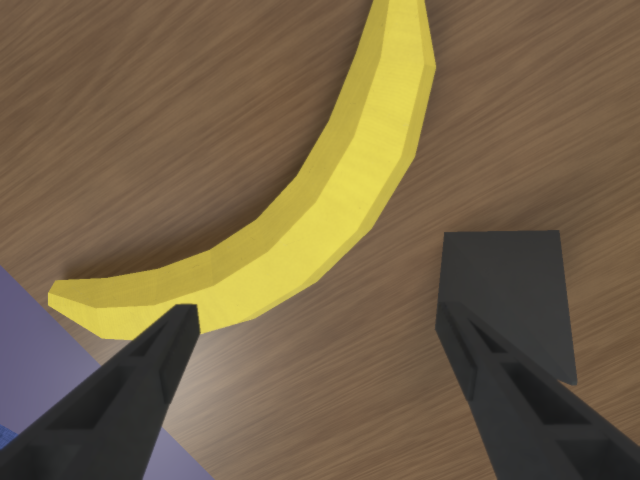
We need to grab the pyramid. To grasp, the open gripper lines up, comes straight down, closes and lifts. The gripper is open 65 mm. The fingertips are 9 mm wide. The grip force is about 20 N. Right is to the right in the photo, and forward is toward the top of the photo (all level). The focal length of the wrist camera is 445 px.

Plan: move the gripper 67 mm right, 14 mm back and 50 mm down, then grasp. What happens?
It's held firmly, and lifts cleanly.

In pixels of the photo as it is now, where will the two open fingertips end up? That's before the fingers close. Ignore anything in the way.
(405, 278) and (571, 277)

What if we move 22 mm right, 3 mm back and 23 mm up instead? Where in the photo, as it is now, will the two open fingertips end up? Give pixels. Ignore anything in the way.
(271, 382) and (556, 380)

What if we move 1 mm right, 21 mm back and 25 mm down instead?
(225, 331) and (414, 329)

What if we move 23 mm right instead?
(284, 317) and (521, 315)

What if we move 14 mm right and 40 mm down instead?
(265, 258) and (447, 256)
